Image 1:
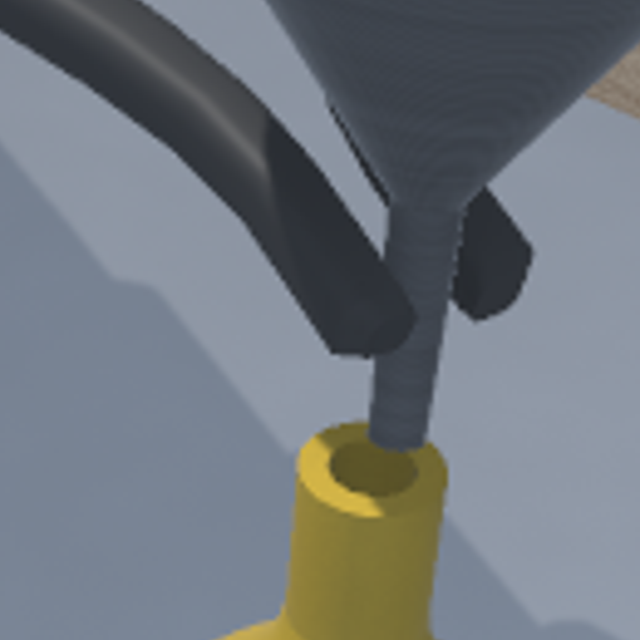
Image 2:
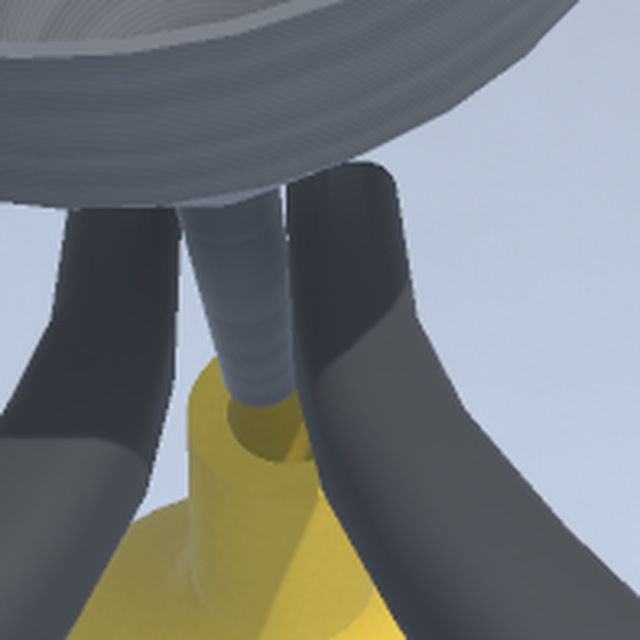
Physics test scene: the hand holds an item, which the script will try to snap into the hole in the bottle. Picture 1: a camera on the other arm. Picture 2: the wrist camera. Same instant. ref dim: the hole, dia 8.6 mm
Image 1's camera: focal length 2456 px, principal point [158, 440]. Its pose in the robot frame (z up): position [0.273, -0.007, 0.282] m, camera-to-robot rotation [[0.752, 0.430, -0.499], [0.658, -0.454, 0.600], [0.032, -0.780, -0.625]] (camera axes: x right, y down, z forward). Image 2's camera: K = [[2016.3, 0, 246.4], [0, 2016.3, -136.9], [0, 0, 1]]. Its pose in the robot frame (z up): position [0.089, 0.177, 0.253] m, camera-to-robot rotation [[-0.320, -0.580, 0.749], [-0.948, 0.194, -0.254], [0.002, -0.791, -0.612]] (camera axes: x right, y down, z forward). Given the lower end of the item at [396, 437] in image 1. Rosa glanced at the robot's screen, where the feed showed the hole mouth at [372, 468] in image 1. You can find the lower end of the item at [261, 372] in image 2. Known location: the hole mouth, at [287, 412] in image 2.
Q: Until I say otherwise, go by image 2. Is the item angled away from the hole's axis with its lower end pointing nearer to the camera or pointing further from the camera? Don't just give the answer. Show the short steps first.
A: Lower end at [261, 372]
30 mm back along its center line: [210, 106]
If it were straight, that would be at [265, 59]
The difference has a component of 42.6 px nearer to the camera
At about 11.55 px/mm, that's 42.6 / 11.55 = 3.7 mm
Its back end leans asin(3.7 / 30) = 7° that way, so its lower end points further from the camera
So: further
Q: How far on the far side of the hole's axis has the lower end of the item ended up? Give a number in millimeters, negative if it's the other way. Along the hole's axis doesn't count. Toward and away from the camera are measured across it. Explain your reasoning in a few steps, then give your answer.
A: Image 2: lower end at [261, 372], hole at [287, 412]
Image 1: lower end at [396, 437], hole at [372, 468]
Let g be the gap along the axis, d the offset away from image 2's camera, and s the offset to the right in image 2
s ≈ -1.9 mm
In image 2 it looks 2.7 mm out along the axis: 0.6 g + 0.8 d + 0.01 s = 2.7
In image 1 it looks 3.1 mm out along the axis: 0.78 g - 0.5 d - 0.38 s = 3.1
Solving: g = 3.5 mm, d = 0.8 mm
So: +0.8
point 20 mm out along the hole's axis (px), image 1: [392, 296]
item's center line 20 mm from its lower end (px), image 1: [421, 244]
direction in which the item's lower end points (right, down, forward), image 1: [-0.06, 0.87, 0.49]
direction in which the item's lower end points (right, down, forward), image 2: [0.11, 0.71, 0.70]
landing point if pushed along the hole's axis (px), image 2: [261, 404]
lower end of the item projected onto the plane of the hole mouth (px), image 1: [393, 466]
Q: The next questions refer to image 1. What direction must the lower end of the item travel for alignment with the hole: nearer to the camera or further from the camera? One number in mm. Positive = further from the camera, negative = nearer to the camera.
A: -0.6
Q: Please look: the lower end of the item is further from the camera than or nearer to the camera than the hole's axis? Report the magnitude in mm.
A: 0.6 mm further
